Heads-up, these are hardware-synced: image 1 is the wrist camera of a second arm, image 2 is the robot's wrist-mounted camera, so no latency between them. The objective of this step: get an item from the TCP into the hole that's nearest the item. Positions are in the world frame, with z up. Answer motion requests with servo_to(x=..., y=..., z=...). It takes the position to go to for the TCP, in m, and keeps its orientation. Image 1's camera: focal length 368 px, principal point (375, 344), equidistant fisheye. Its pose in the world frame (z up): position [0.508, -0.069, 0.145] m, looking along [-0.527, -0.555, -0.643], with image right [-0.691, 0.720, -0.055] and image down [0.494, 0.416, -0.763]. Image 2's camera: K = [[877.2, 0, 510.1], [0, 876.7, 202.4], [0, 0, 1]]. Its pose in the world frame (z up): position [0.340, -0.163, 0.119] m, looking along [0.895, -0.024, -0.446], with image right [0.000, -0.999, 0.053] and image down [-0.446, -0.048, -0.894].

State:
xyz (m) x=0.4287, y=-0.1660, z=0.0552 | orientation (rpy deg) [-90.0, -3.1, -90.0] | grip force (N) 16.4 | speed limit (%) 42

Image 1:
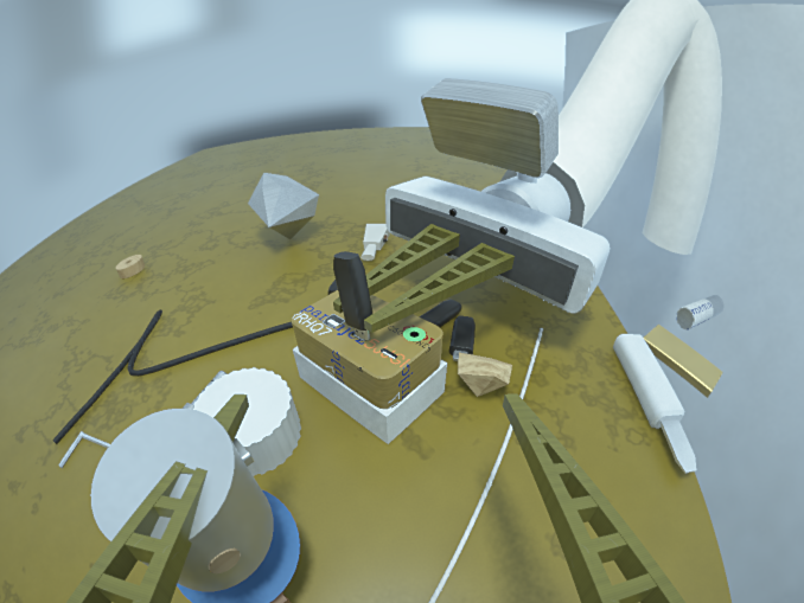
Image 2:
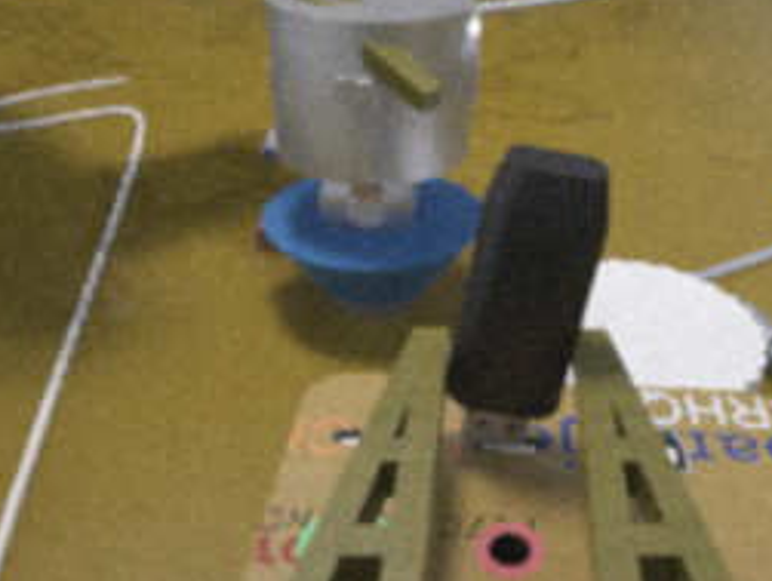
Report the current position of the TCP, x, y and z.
x=0.4287, y=-0.1660, z=0.0552
